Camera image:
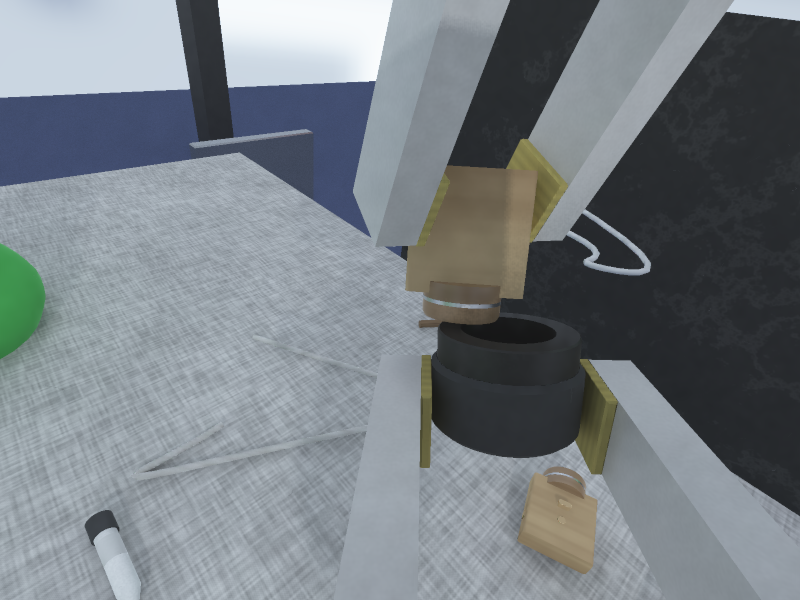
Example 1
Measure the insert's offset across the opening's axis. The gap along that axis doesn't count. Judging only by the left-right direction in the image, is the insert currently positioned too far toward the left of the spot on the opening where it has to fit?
Yes
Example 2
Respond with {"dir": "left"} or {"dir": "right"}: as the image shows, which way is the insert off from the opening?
{"dir": "left"}
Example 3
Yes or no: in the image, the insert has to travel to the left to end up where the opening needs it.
No
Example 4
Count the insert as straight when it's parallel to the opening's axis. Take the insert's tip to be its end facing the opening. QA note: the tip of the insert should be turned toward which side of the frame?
Right
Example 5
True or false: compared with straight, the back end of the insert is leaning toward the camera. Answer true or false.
false
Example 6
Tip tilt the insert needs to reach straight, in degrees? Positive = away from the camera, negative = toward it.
+2°
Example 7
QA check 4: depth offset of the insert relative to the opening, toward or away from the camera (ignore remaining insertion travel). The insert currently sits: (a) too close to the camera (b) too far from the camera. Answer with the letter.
b
